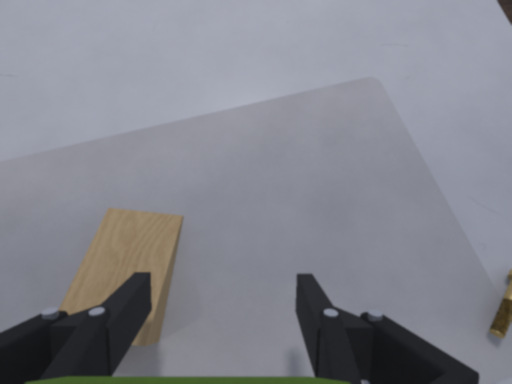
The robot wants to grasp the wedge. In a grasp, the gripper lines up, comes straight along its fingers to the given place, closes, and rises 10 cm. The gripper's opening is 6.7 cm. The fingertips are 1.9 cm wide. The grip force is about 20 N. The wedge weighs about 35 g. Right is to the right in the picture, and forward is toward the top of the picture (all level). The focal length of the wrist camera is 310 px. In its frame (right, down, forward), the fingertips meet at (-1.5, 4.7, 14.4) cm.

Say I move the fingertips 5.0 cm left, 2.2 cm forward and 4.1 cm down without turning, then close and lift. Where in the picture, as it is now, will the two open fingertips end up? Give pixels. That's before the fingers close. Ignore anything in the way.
(91, 257) and (202, 258)

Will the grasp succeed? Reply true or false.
false

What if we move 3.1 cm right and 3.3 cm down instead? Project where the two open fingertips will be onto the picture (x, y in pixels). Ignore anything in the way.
(223, 295) and (341, 296)
